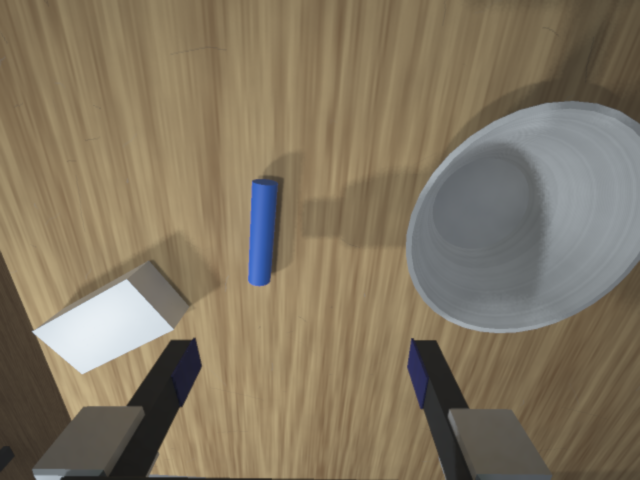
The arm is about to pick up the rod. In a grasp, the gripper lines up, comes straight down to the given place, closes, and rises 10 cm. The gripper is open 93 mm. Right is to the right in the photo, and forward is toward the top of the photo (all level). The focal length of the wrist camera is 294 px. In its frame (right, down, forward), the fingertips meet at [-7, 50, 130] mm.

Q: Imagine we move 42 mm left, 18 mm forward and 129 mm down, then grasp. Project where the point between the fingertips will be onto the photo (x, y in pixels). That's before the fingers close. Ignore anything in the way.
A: [262, 218]

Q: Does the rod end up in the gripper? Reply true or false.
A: true
